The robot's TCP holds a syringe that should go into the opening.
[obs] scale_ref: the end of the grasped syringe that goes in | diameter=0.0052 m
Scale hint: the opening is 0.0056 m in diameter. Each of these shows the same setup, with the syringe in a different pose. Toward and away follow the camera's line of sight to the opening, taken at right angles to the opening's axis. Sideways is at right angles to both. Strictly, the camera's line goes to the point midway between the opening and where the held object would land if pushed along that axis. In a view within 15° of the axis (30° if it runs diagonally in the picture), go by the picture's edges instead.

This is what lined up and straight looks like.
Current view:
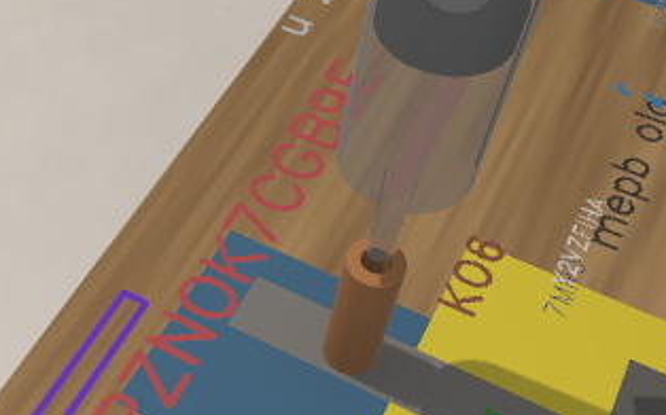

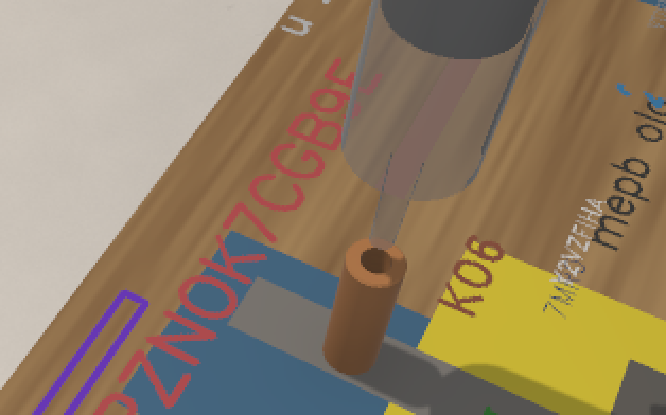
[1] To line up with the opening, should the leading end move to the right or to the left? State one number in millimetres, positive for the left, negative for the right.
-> -0.1
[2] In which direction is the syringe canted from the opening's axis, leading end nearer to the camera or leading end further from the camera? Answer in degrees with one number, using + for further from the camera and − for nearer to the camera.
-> 0
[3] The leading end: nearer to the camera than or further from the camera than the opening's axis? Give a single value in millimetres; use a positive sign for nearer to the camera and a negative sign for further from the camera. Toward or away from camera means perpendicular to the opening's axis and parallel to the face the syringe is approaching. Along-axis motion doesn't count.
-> 0.0
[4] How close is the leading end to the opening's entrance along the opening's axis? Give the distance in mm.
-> 5.9 mm

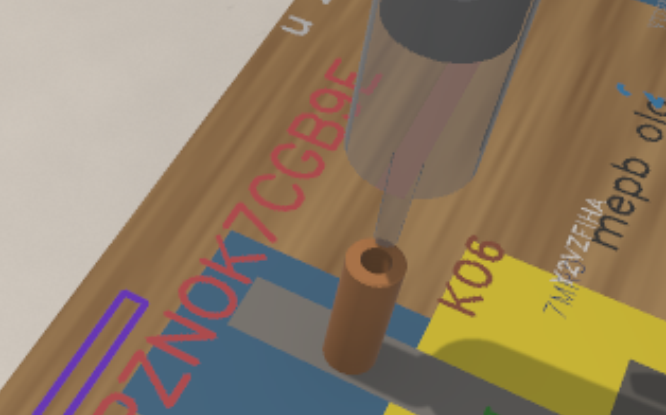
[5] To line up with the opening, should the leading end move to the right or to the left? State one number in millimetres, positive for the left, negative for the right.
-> 0.4
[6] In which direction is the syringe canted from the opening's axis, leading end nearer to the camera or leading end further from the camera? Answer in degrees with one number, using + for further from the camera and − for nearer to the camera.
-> 0
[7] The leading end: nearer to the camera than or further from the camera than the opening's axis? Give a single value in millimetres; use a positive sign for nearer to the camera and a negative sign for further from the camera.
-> -4.7
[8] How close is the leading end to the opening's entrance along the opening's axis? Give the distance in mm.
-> 1.0 mm

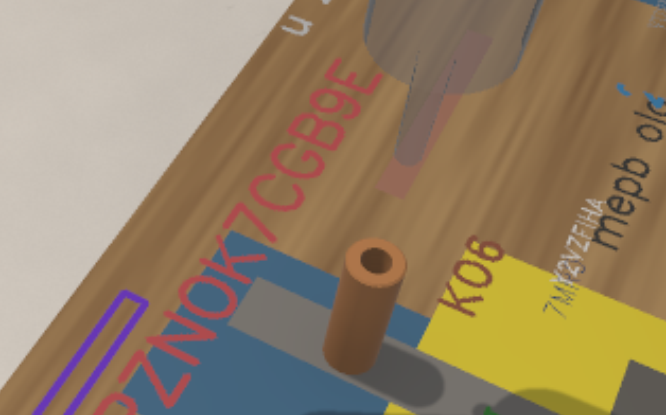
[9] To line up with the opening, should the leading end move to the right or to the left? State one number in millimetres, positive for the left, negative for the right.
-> 0.0
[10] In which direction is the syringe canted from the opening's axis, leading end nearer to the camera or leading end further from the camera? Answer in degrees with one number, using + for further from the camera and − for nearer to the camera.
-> 0
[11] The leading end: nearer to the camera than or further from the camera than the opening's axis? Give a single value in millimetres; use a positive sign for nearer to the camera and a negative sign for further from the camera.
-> 0.0
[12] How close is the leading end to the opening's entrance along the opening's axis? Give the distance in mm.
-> 27.3 mm

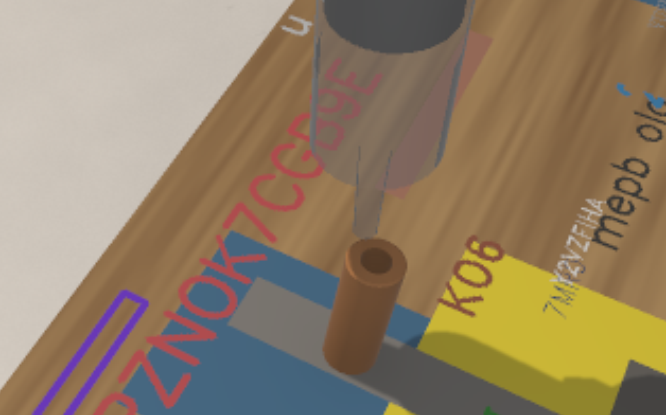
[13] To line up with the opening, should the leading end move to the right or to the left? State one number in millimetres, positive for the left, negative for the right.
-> -3.3
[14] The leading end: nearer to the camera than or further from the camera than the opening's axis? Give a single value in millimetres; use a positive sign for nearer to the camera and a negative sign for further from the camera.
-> -4.9
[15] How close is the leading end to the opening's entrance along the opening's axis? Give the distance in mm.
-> 1.3 mm

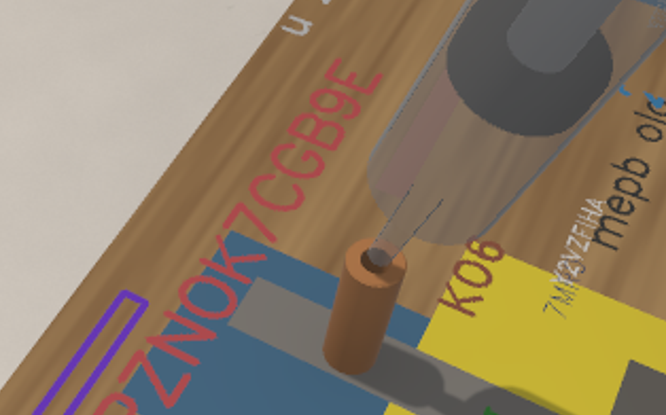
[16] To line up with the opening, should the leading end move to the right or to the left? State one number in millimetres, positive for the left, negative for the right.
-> 0.3
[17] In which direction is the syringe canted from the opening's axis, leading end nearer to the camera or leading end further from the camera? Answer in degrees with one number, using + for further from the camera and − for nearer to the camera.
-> 5
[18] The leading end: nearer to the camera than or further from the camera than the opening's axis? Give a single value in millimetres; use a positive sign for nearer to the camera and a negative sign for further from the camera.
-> 1.3
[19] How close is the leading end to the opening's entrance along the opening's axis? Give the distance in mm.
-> 3.4 mm
